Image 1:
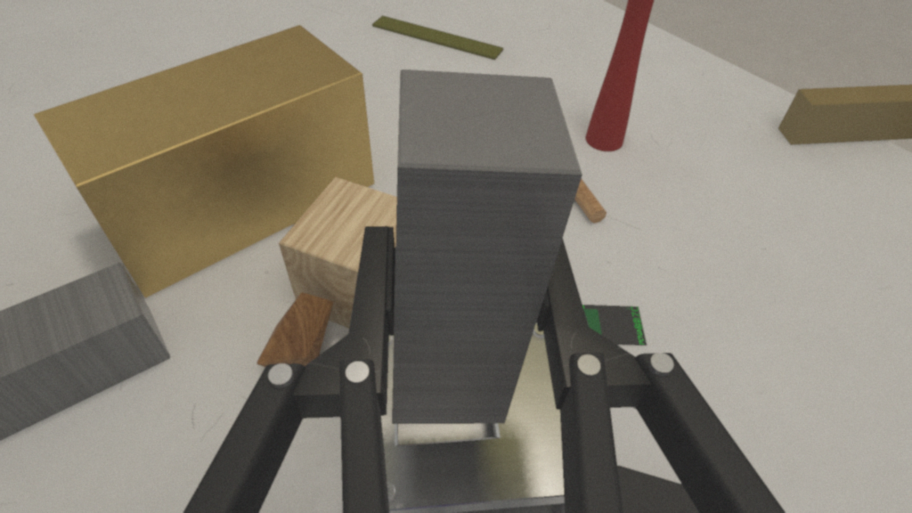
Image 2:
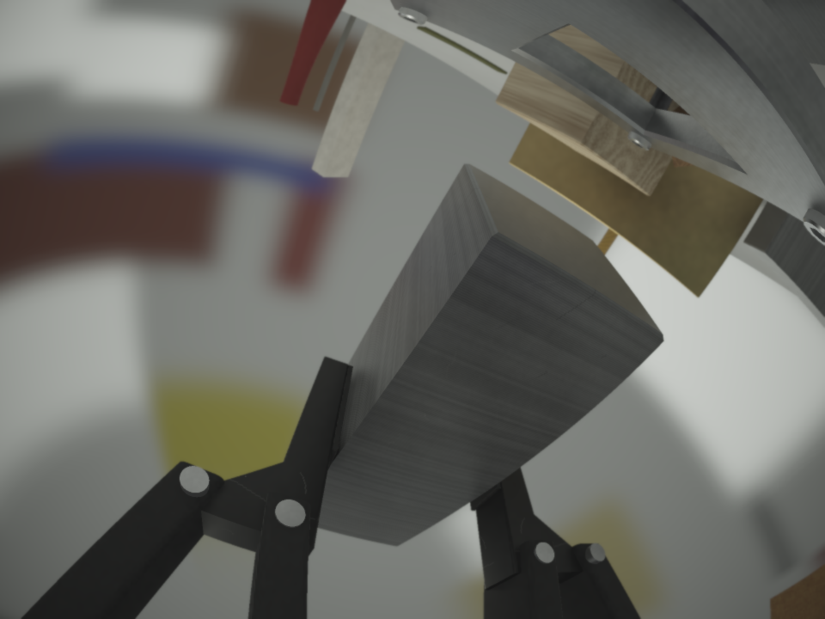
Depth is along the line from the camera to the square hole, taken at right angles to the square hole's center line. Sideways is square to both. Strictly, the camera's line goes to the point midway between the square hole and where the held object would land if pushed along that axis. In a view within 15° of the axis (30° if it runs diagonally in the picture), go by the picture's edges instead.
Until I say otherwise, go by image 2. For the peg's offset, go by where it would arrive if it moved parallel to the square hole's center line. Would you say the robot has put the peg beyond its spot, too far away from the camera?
No
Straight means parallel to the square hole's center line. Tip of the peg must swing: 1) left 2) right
1
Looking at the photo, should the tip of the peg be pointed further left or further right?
It should be pointed further left.
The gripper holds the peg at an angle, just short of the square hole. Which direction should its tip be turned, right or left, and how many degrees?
Left, 4.5 degrees
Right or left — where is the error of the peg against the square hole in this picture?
Right
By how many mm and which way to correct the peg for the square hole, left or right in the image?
3.3 mm left
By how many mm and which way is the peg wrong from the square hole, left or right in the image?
3.3 mm right
